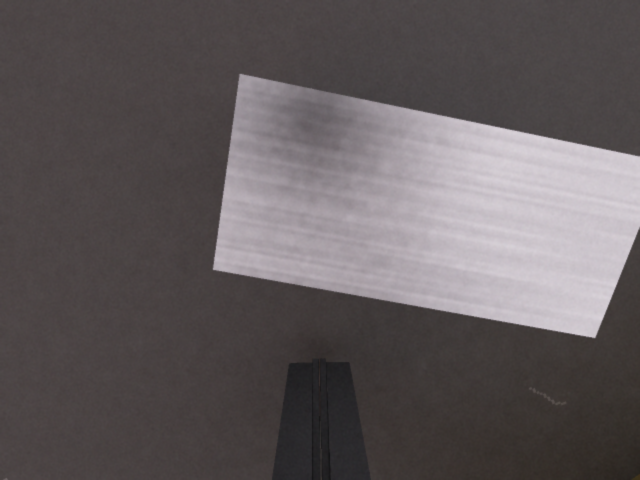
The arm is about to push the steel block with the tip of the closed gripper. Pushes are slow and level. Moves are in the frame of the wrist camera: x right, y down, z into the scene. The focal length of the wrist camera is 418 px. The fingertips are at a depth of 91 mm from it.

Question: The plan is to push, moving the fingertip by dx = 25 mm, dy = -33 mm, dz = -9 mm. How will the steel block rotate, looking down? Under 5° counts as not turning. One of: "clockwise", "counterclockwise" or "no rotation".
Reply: counterclockwise
